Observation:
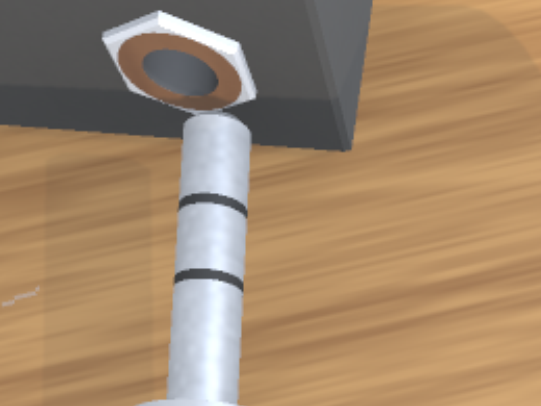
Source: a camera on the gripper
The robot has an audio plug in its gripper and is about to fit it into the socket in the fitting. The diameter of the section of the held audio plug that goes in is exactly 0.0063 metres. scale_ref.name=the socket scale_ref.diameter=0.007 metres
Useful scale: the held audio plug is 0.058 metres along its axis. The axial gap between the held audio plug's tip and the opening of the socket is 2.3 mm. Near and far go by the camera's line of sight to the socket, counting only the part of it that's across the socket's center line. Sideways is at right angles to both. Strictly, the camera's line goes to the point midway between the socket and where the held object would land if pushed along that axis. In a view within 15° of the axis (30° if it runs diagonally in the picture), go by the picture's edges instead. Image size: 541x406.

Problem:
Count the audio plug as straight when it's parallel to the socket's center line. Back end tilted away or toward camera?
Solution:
away
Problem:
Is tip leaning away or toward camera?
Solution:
toward
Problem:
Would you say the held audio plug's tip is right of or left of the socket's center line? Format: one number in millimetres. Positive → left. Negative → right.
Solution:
-4.2
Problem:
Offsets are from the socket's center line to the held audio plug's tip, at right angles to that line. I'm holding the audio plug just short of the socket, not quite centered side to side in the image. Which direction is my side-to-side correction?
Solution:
Leftward.
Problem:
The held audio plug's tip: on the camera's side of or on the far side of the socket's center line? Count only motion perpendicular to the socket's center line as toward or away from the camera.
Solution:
far side
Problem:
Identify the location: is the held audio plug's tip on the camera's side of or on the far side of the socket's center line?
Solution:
far side
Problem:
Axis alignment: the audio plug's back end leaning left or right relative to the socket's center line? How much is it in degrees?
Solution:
right, 6°
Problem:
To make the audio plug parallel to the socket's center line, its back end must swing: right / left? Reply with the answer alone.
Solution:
left
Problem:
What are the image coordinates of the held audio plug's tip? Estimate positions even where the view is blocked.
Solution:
(218, 122)
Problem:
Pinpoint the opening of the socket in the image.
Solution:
(180, 73)
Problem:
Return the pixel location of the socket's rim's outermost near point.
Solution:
(183, 51)
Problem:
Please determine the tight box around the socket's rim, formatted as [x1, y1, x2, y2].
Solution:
[142, 48, 218, 96]
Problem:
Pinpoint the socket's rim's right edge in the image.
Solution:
(218, 84)
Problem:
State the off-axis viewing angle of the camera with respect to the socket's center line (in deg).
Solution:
57°
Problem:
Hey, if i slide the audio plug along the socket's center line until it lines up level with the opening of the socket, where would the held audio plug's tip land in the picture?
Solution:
(221, 102)
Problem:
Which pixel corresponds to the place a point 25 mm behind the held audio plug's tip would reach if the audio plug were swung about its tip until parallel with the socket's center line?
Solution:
(176, 360)
